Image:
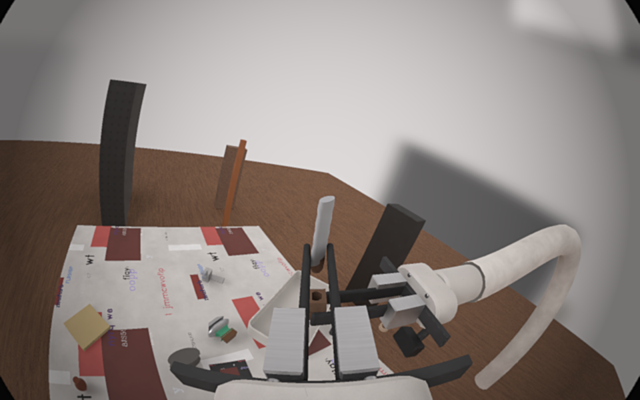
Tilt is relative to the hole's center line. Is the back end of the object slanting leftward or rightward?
It slants rightward.

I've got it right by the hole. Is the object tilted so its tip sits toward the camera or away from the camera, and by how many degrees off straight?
Tip toward the camera, 2.6°

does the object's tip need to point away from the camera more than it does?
yes

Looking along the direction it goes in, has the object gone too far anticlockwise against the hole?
No

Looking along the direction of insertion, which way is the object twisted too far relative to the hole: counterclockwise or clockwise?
clockwise

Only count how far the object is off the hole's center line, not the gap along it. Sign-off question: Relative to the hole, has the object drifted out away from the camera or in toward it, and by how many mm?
Out away from the camera, 5.0 mm

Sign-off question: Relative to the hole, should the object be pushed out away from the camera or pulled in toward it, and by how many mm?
In toward the camera, 5.0 mm
